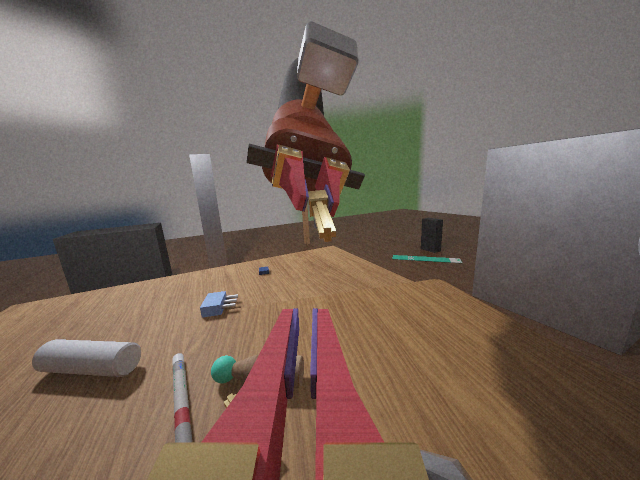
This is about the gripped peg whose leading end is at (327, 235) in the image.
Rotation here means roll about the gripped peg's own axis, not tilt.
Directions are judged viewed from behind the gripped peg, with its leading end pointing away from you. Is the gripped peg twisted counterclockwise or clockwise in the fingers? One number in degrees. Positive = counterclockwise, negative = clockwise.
-19
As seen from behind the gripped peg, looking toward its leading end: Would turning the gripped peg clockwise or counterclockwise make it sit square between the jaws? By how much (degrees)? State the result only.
counterclockwise, 19°
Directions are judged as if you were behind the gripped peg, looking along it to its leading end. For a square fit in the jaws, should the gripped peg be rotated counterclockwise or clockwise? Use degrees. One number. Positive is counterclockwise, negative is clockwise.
+19
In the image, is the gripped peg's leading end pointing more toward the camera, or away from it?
toward
